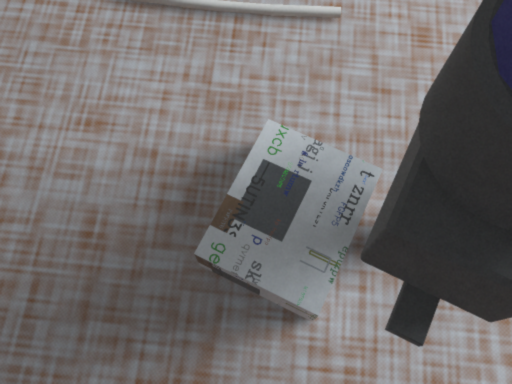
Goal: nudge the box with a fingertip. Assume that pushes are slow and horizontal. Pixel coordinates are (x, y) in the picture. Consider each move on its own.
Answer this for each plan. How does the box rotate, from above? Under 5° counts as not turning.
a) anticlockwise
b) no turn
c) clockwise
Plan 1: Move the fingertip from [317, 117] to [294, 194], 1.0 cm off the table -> b
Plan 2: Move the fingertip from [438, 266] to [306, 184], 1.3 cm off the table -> a
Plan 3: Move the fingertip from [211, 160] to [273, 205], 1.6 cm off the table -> b
